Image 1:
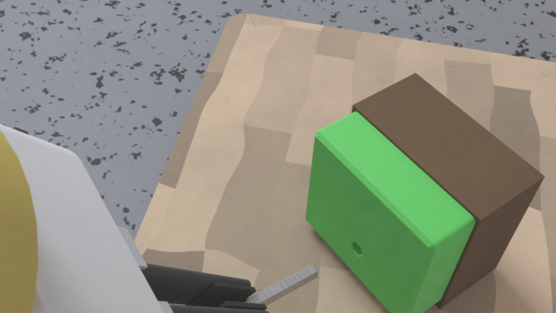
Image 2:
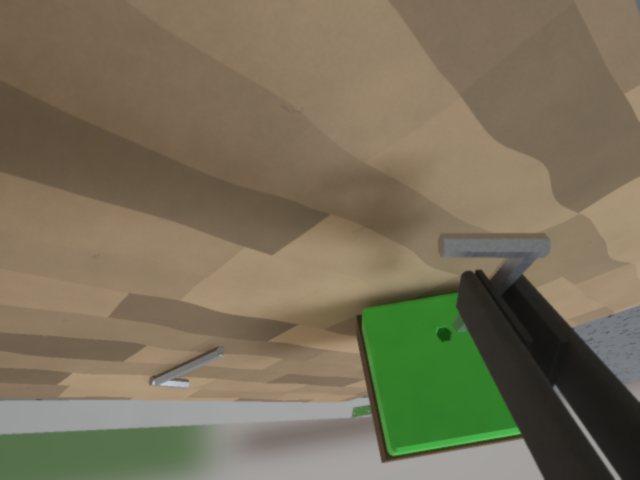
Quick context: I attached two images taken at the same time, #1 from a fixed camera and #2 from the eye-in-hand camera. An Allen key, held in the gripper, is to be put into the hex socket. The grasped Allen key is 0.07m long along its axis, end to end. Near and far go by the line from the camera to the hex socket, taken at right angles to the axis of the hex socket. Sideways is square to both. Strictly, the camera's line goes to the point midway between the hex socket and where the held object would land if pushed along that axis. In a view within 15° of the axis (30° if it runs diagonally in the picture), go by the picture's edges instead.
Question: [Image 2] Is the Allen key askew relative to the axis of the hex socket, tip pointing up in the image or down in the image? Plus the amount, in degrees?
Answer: 1.3° up
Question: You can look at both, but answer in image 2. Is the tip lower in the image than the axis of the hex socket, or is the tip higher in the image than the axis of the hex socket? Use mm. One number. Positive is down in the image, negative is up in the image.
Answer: 4.3
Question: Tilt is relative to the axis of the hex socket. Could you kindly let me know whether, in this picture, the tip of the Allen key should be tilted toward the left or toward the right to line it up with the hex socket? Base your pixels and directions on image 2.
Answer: The tip should be tilted toward the right.
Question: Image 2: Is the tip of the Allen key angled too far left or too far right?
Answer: Too far left
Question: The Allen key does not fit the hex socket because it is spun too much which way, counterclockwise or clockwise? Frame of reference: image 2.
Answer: clockwise
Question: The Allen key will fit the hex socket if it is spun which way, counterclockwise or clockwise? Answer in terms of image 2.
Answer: counterclockwise
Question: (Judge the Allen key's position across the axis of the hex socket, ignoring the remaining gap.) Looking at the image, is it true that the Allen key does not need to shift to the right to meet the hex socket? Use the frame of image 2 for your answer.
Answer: Yes
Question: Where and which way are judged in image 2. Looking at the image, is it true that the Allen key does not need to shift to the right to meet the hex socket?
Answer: Yes
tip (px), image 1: (314, 270)
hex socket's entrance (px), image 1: (356, 249)
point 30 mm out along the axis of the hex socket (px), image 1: (303, 282)
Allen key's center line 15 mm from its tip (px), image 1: (285, 286)
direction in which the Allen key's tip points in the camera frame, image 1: [0.83, -0.37, 0.41]
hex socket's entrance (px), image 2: (444, 333)
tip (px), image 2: (459, 325)
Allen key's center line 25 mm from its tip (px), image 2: (479, 303)
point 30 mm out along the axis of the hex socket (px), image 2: (458, 310)
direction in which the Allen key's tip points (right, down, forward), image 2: [0.03, 0.50, 0.86]
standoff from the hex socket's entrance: 24.2 mm
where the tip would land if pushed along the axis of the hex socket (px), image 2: (447, 343)
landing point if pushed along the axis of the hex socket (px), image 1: (357, 243)
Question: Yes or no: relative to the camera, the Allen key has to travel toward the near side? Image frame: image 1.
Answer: No
